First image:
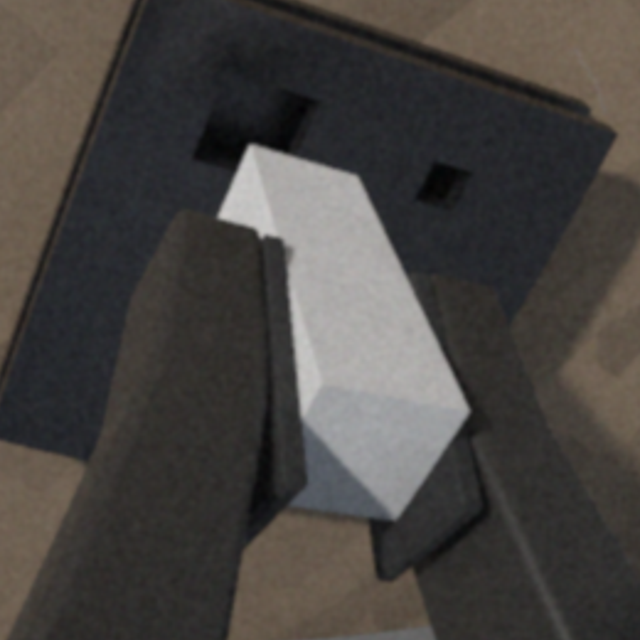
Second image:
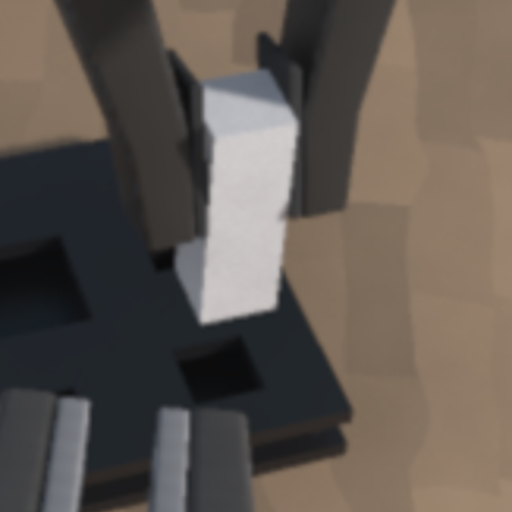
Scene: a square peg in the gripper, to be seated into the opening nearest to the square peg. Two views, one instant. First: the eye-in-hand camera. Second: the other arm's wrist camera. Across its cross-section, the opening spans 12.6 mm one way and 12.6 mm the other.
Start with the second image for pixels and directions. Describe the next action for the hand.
It's lined up and straight, so push it straight in.
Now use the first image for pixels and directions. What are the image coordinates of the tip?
(281, 209)
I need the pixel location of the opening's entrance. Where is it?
(256, 130)
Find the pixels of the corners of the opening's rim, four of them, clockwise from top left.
(227, 71), (321, 101), (282, 185), (191, 159)
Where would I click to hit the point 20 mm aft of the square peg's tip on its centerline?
(317, 321)
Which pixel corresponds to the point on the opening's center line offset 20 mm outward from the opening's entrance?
(282, 212)
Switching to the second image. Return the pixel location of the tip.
(225, 288)
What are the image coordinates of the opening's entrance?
(218, 369)
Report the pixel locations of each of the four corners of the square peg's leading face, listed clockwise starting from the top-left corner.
(175, 268), (248, 253), (275, 307), (200, 323)
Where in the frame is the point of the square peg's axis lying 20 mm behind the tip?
(233, 194)
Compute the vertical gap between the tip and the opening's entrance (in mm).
19.5
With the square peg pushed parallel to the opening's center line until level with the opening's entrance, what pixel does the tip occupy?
(218, 369)
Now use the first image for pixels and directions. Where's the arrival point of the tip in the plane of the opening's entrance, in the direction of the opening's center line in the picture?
(256, 130)
